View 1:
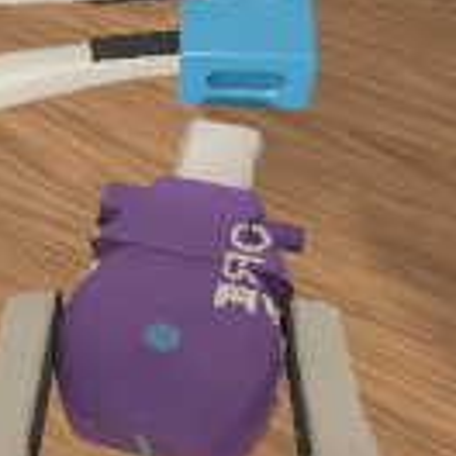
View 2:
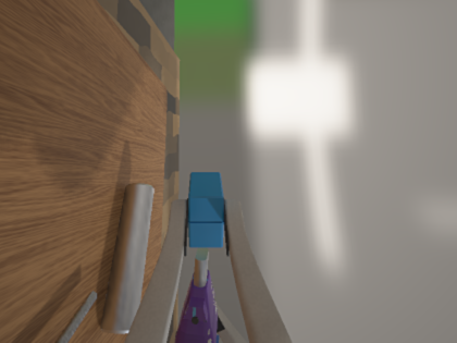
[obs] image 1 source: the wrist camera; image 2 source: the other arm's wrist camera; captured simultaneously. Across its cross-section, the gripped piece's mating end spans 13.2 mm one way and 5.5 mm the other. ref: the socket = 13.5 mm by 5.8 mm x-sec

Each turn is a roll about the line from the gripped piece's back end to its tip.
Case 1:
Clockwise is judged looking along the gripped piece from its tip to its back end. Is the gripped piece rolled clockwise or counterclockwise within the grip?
Clockwise
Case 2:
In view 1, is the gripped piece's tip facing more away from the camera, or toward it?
Away
